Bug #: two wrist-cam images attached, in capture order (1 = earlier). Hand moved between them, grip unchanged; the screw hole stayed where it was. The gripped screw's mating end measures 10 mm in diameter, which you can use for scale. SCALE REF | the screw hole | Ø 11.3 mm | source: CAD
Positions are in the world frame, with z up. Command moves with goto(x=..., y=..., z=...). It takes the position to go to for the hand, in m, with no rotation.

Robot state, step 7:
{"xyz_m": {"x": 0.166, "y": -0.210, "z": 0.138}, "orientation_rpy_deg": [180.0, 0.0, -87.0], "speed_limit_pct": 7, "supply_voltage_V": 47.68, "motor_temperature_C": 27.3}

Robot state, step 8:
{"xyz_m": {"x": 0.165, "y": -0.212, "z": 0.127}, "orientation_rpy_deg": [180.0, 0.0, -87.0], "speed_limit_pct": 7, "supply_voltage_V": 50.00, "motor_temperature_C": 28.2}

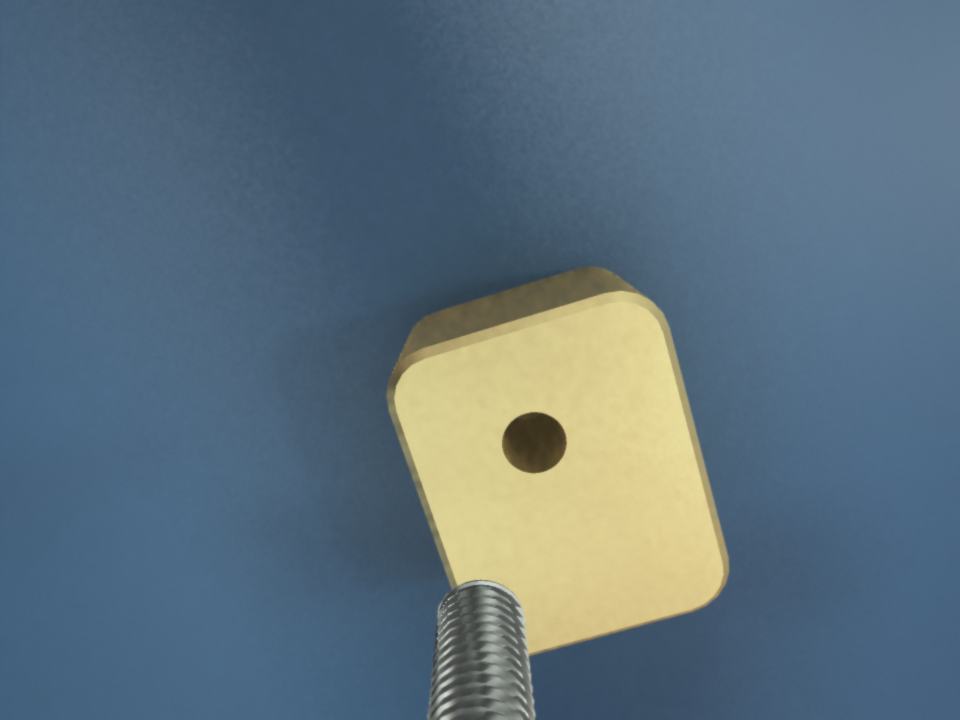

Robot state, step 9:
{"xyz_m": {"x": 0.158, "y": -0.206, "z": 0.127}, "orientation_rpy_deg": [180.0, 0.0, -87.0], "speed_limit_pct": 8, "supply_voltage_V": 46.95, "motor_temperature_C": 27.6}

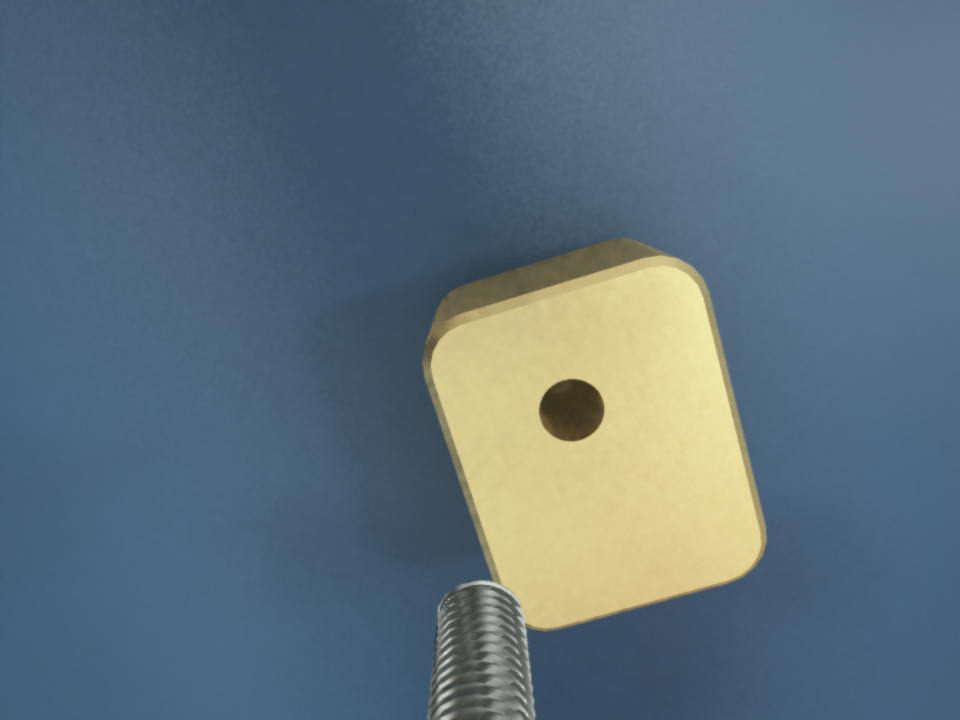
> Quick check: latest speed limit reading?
8%

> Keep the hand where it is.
goto(x=0.158, y=-0.206, z=0.127)

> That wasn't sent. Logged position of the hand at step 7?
{"x": 0.166, "y": -0.210, "z": 0.138}
